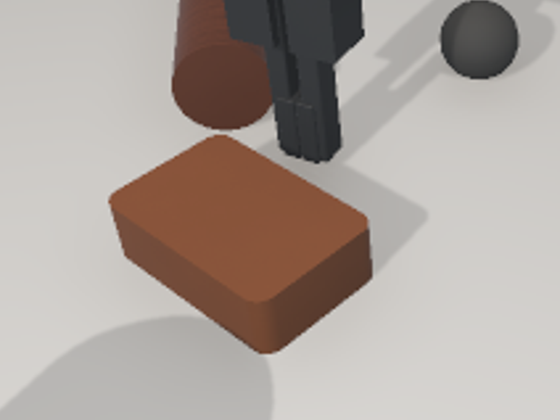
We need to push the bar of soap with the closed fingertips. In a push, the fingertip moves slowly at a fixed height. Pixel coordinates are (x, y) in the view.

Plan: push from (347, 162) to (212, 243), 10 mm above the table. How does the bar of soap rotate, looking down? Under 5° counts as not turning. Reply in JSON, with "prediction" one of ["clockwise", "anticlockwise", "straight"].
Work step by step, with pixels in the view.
In the view, it goes mostly left.
The center of mass is at (241, 236). Projected to the push's height, it's at (242, 241).
The push's line passes above the center of mass.
Pushing left, above the center of mass, turns it counterclockwise.
Answer: {"prediction": "anticlockwise"}
